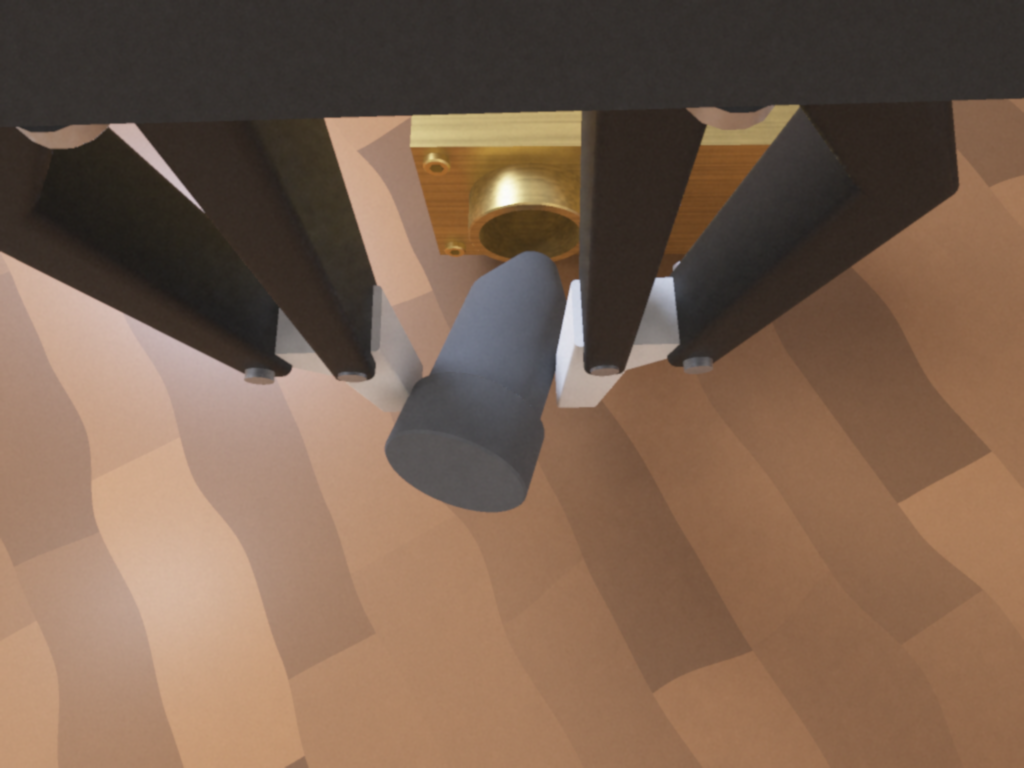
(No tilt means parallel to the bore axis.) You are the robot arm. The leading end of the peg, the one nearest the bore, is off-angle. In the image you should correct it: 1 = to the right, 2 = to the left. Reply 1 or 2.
2

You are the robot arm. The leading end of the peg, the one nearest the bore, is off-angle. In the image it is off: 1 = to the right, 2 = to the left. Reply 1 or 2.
1

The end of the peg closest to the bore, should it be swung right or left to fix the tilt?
It should be swung left.

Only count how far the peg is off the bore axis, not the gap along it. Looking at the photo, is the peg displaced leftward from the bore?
No

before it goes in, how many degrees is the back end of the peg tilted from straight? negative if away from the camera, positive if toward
+23°
